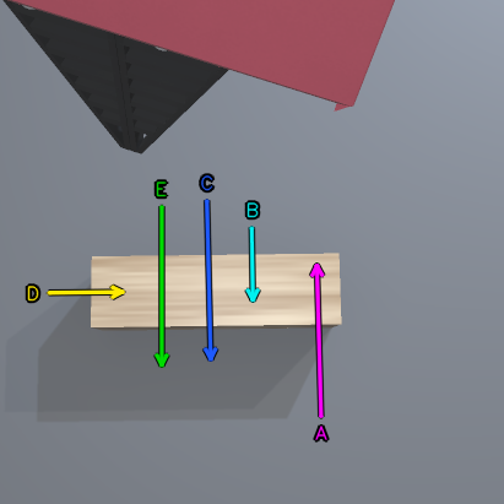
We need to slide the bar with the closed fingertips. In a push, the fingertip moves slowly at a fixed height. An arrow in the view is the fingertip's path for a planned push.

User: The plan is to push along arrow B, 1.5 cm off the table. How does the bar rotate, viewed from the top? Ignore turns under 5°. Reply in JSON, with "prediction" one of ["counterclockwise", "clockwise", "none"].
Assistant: {"prediction": "clockwise"}
